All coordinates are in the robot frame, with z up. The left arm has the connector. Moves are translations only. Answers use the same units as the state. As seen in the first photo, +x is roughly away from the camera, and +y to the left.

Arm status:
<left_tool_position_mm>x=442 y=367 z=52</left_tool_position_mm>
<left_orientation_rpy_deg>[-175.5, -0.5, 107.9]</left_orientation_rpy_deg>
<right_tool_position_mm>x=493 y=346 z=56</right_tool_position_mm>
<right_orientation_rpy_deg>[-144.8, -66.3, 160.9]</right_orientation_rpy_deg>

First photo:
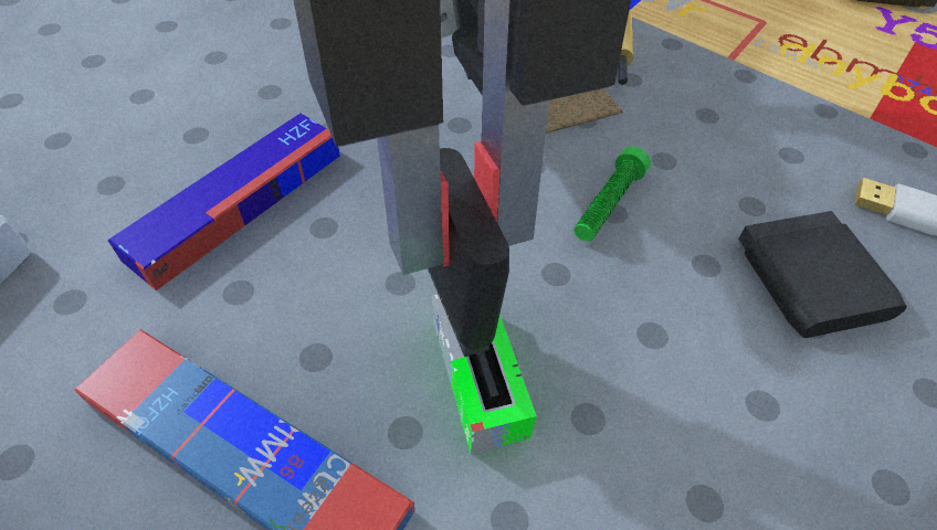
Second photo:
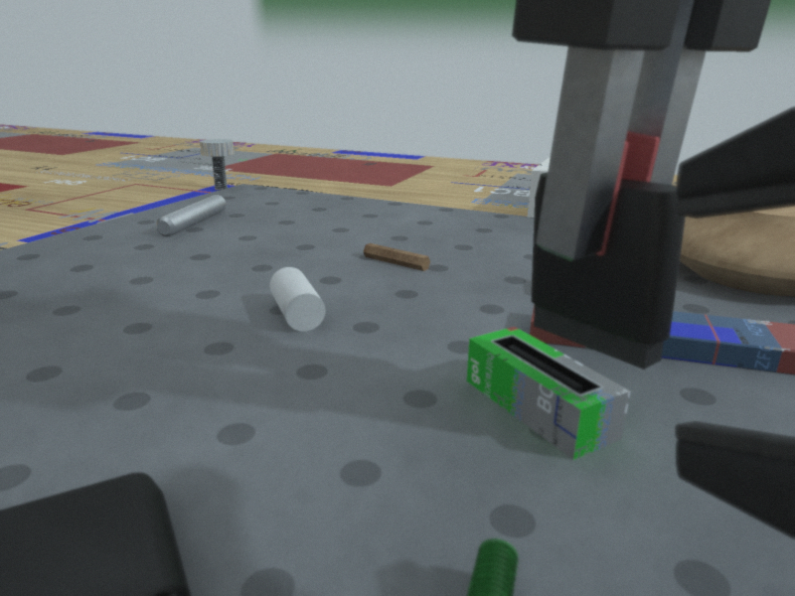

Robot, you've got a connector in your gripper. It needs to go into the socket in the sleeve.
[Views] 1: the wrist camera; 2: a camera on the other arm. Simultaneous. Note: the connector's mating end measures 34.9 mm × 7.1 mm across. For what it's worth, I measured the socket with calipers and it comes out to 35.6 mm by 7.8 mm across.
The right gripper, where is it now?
x=493 y=346 z=56
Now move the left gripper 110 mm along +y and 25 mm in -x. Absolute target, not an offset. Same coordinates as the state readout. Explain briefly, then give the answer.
Now at x=442 y=367 z=52
Move by x=-25 y=110 z=0
x: 442 - 25 = 417
y: 367 + 110 = 477
z: 52 + 0 = 52
=> x=417 y=477 z=52
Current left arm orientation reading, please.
[-175.5, -0.5, 107.9]
